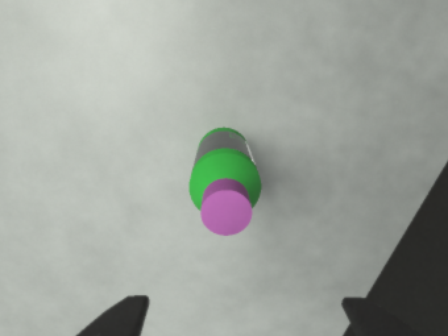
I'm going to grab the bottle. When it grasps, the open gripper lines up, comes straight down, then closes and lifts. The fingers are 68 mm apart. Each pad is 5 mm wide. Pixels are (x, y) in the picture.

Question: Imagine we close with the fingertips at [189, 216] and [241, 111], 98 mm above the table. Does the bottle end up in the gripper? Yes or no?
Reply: No
